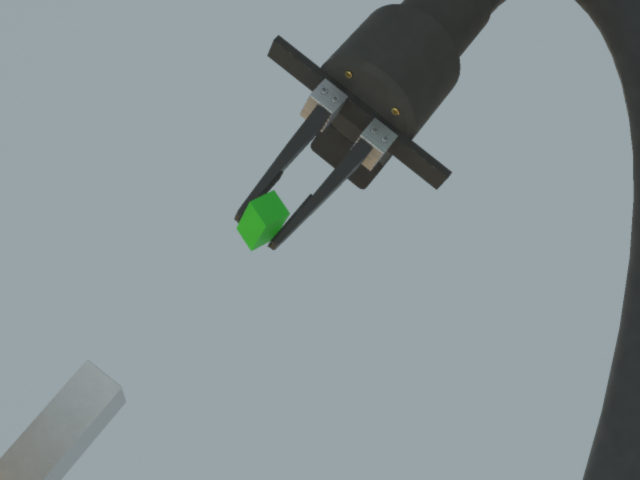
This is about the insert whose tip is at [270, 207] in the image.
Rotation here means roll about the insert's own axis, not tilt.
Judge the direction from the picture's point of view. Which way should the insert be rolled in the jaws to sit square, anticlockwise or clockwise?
anticlockwise
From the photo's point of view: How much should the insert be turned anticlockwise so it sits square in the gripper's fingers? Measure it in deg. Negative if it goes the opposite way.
19.7
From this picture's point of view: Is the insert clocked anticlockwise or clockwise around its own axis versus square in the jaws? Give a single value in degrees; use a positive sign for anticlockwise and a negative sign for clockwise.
-19.7
